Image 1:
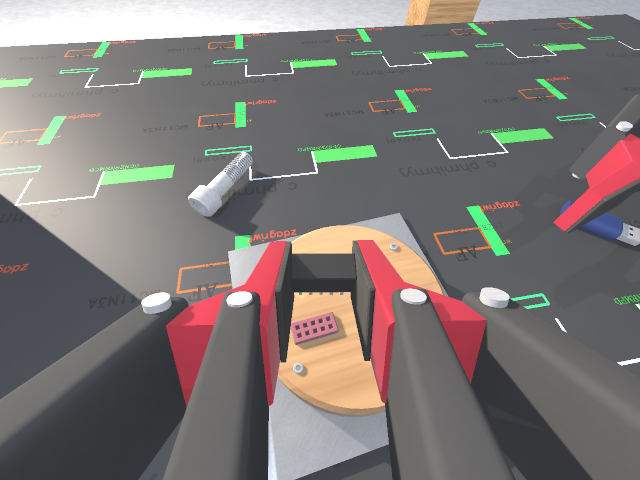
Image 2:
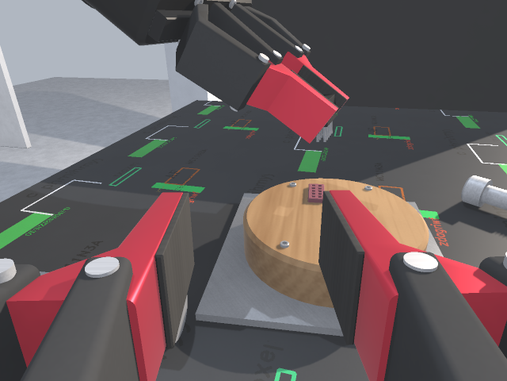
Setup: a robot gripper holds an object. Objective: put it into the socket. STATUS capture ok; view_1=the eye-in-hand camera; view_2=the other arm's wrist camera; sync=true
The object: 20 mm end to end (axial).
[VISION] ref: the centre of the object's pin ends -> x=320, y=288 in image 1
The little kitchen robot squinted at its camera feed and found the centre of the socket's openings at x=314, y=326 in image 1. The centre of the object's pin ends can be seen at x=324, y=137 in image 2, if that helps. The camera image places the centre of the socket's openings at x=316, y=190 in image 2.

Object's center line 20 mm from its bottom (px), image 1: x=323, y=265
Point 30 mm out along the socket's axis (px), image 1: x=314, y=300
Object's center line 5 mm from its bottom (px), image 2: x=324, y=128
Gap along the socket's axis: 3.23 cm
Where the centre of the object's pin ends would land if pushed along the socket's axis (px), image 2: x=320, y=193
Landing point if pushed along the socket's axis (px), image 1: x=319, y=319

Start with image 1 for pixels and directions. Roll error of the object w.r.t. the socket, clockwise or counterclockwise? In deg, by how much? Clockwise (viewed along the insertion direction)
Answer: Clockwise, 15°

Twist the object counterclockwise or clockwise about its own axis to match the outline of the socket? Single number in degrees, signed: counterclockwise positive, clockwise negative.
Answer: 15

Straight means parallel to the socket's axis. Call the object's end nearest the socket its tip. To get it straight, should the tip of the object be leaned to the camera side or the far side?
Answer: Lean it 6° to the camera side.

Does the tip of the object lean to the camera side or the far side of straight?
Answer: It leans to the far side, by 6°.

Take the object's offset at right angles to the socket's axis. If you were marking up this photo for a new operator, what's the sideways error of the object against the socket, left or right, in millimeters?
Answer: Right, 2.3 mm

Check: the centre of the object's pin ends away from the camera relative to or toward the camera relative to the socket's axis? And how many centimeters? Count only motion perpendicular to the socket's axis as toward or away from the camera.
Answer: Away, 0.32 cm

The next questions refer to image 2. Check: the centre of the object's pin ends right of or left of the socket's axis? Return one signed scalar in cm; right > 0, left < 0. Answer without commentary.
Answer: 0.25

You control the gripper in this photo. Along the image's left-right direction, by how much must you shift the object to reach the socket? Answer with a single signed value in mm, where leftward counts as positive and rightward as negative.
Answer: +2.5 mm

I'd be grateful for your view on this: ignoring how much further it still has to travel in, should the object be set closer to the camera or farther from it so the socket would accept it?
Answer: farther

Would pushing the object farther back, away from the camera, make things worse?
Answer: No
